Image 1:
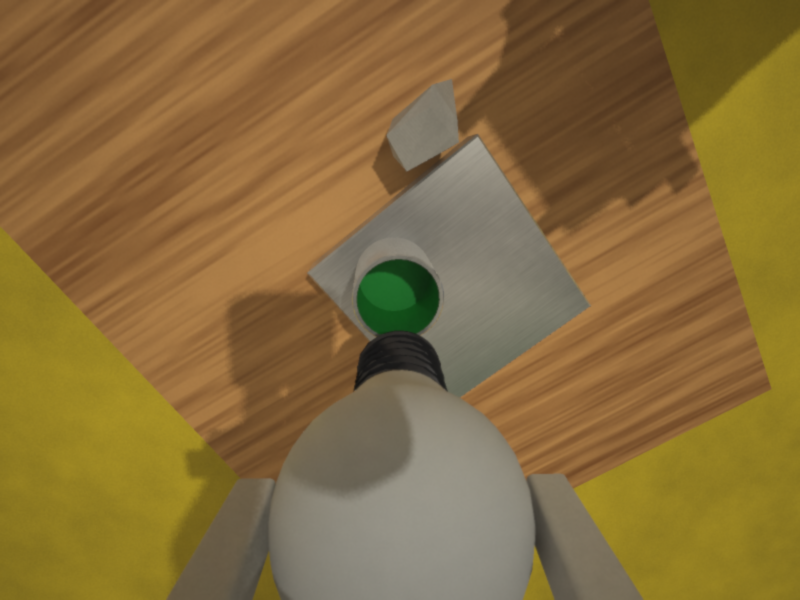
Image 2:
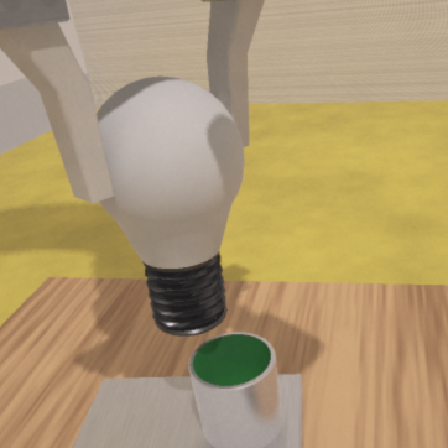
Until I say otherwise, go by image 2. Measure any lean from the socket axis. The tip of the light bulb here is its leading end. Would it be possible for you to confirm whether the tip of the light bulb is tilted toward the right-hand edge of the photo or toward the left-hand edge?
It is tilted toward the left-hand edge.

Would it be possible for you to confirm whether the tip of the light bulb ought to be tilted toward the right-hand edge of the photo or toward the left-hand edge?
It ought to be tilted toward the right-hand edge.

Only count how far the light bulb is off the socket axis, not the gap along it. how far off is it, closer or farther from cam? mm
farther, 15.1 mm

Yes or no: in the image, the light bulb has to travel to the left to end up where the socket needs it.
No

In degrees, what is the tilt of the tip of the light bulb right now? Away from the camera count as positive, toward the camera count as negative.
-2°

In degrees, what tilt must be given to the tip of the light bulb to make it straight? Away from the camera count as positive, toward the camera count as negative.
+2°

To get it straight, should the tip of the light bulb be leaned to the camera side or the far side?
Lean it 2° to the far side.
